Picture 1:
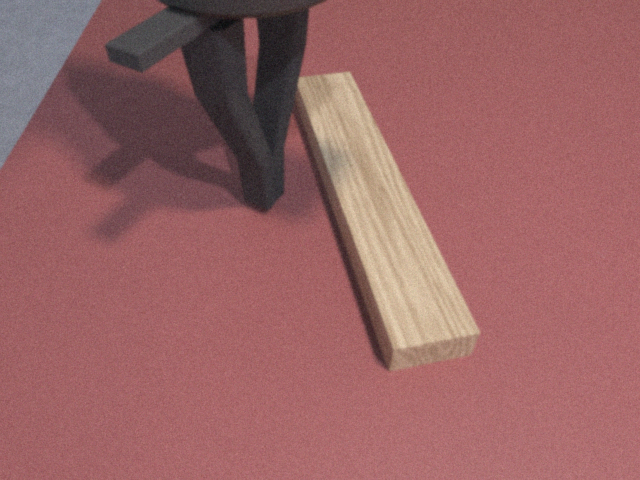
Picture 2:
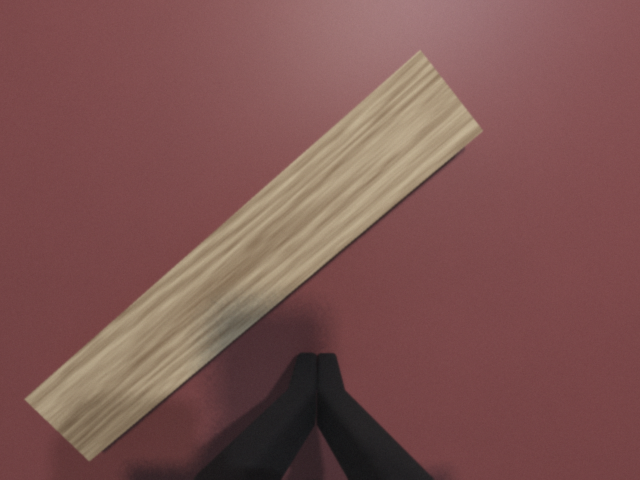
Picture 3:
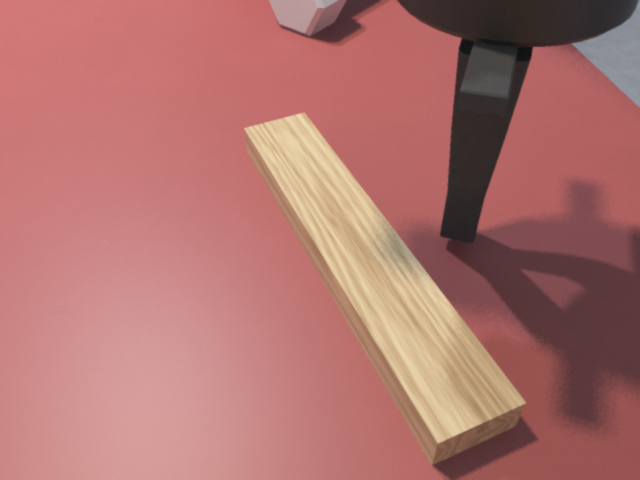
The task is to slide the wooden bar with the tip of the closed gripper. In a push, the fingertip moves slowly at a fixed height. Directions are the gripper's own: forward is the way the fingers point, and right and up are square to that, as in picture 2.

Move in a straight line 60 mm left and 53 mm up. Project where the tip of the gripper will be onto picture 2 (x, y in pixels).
(154, 230)

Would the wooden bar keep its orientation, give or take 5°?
No.
